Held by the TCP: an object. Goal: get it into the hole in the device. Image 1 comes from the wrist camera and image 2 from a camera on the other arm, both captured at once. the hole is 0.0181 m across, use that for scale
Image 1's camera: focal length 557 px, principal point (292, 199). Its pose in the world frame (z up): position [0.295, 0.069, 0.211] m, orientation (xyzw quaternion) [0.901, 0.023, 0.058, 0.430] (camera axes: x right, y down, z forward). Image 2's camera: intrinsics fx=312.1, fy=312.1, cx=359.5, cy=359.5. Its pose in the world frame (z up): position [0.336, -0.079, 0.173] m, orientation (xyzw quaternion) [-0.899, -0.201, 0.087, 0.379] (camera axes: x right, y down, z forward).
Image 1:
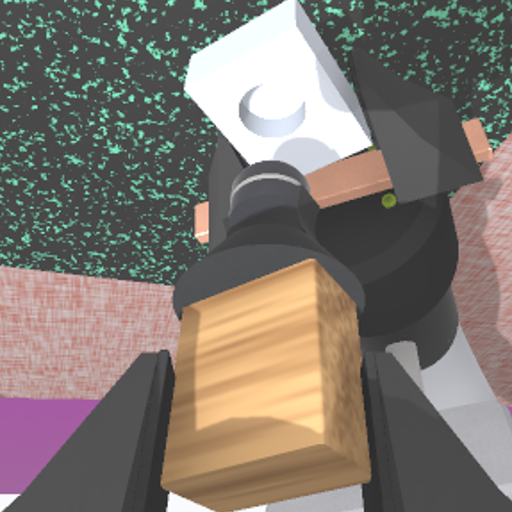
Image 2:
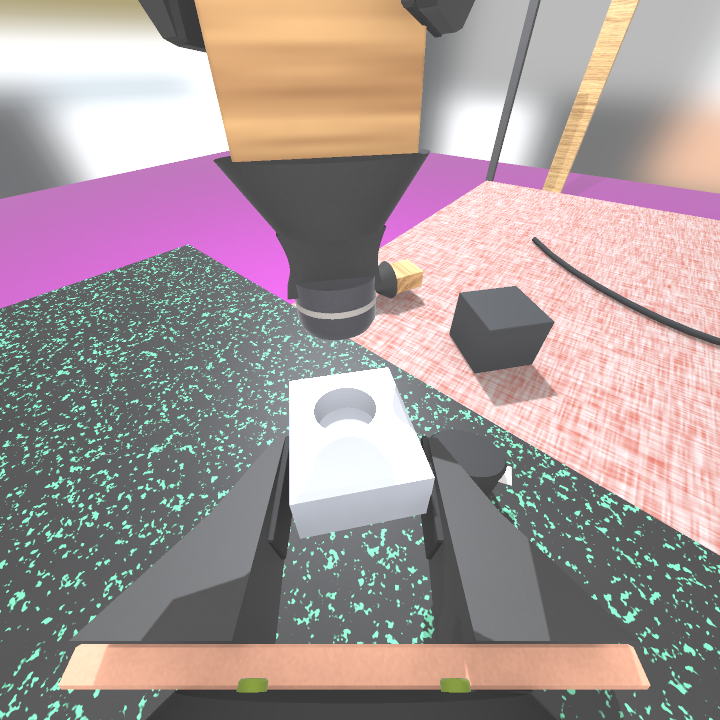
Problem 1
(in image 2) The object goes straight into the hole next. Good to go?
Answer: Yes. It's lined up and straight, so guide it straight in.
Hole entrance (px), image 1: (272, 111)
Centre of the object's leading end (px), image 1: (271, 185)
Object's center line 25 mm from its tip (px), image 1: (269, 272)
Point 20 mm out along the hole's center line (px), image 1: (271, 160)
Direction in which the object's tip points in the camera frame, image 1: [-0.02, -0.70, 0.71]
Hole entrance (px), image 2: (345, 408)
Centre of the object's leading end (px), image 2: (338, 321)
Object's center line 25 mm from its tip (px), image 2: (328, 204)
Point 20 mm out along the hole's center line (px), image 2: (340, 352)
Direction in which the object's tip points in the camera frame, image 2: [0.03, 0.80, 0.60]
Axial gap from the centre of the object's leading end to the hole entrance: 28.7 mm
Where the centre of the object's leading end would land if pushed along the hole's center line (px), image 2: (345, 408)
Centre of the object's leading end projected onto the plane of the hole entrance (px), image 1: (272, 111)
